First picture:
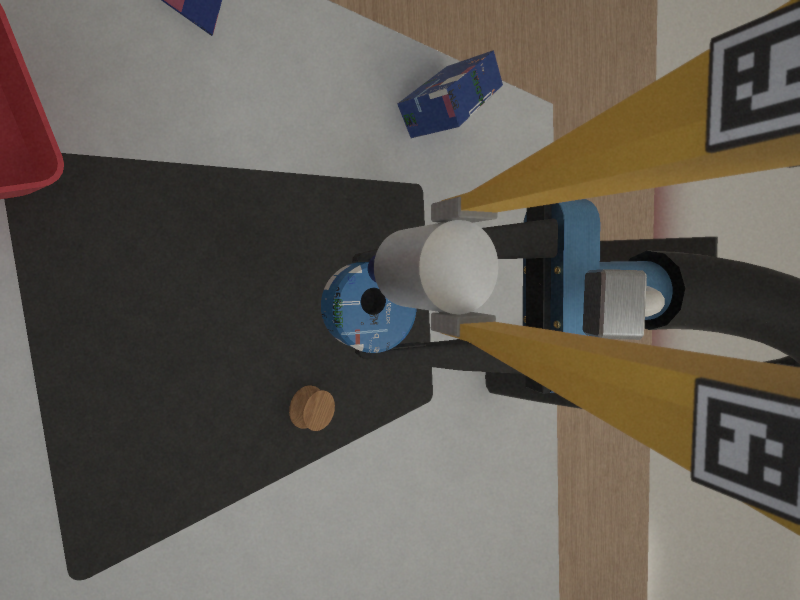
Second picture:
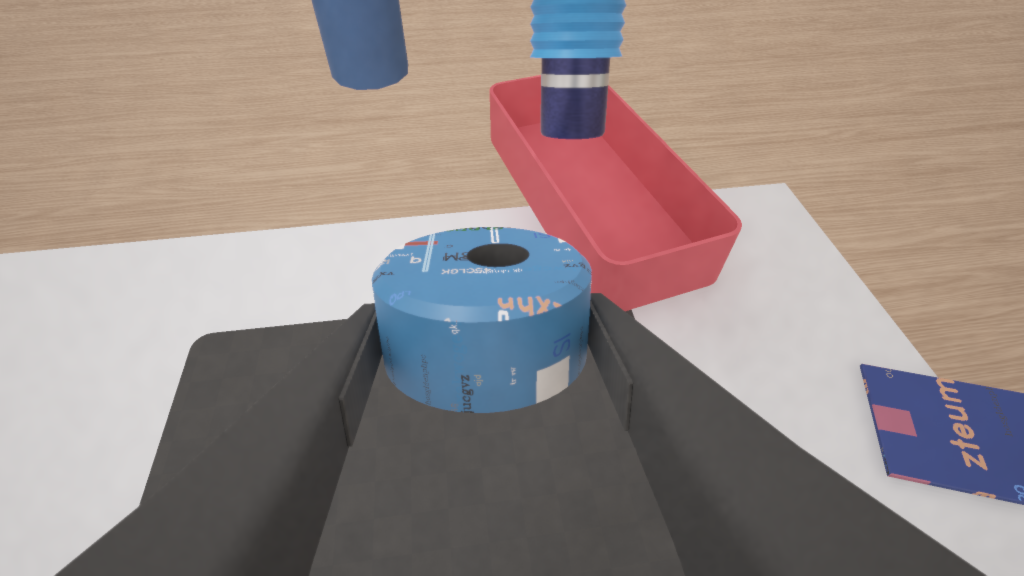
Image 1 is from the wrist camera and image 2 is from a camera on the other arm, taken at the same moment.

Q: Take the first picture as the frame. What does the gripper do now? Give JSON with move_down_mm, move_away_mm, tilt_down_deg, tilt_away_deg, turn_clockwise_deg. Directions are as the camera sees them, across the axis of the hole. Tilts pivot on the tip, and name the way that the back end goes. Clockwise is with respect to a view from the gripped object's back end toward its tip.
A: {"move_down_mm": 16.1, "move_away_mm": 8.2, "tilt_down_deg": 0, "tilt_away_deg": 0, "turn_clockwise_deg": 0}
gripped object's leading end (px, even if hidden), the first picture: [380, 268]
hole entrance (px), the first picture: [373, 301]
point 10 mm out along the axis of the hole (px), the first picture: [381, 302]
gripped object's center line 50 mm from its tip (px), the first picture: [437, 267]
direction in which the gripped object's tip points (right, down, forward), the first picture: [-0.44, -0.06, 0.89]
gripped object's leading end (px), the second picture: [572, 134]
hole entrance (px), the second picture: [497, 254]
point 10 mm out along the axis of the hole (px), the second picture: [496, 211]
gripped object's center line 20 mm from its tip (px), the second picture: [576, 29]
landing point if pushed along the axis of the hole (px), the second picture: [568, 241]
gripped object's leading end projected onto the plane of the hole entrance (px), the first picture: [361, 268]
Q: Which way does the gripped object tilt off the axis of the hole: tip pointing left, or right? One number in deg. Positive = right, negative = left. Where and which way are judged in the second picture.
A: 0
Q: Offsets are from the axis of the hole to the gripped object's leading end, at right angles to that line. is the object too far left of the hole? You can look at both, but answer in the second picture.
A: no
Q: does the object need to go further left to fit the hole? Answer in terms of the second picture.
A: yes
